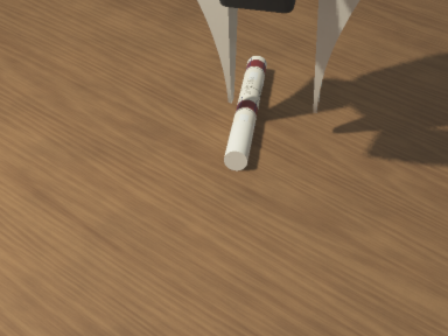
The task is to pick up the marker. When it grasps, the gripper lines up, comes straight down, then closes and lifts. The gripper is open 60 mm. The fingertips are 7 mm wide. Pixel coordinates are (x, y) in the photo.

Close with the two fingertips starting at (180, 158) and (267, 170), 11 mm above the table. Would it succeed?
No
